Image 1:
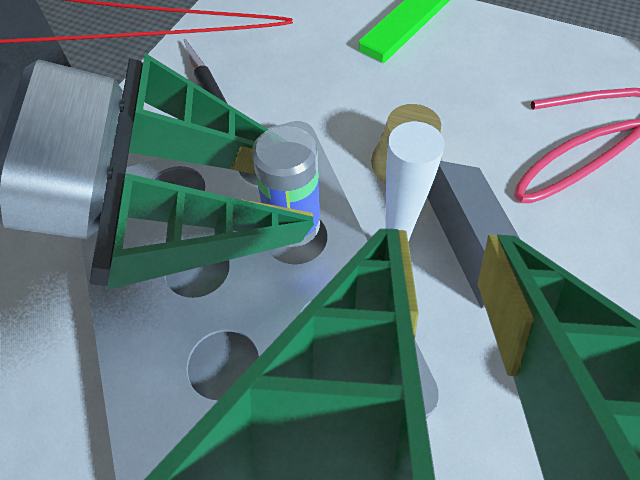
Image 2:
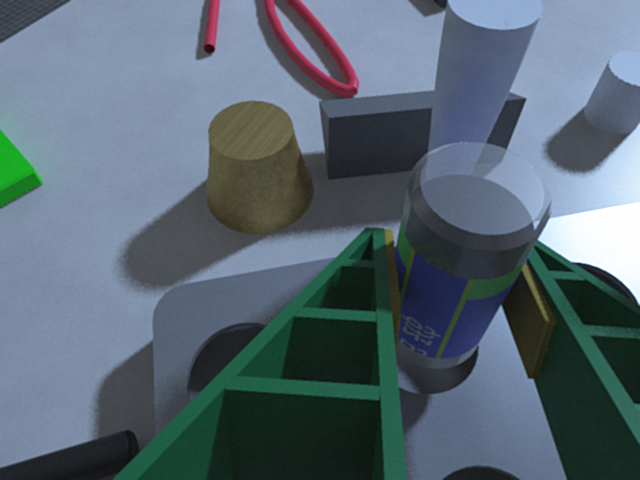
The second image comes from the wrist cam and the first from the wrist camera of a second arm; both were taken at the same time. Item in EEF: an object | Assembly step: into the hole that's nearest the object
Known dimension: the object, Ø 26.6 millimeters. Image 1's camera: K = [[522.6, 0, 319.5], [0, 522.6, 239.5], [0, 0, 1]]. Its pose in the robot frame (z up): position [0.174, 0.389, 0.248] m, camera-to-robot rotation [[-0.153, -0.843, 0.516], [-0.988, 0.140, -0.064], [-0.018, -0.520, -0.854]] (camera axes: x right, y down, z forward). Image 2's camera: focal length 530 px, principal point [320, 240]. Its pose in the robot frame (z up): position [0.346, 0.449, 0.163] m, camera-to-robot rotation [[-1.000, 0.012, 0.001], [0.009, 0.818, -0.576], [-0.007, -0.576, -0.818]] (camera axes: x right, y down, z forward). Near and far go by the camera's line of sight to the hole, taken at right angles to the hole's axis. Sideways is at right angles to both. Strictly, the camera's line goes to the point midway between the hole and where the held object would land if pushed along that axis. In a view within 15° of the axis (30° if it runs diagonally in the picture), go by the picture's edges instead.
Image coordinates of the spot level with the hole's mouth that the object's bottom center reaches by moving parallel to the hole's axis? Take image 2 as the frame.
[424, 342]
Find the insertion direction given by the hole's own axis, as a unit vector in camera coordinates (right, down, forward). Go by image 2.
[0.01, 0.58, 0.82]
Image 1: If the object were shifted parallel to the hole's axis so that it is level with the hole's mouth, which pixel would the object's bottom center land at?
[294, 237]
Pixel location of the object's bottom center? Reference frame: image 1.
[293, 225]
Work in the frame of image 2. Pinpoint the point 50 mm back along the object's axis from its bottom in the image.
[471, 212]
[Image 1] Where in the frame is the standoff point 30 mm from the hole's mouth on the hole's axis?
[292, 202]
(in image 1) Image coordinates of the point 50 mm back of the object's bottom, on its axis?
[285, 160]
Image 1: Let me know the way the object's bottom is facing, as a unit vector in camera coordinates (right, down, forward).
[0.02, 0.52, 0.85]
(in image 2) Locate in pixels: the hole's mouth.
[422, 339]
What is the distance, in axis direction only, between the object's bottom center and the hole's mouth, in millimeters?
11.1 mm
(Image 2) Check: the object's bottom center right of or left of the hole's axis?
Right
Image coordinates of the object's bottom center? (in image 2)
[430, 325]
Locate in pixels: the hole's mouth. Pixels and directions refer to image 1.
[295, 236]
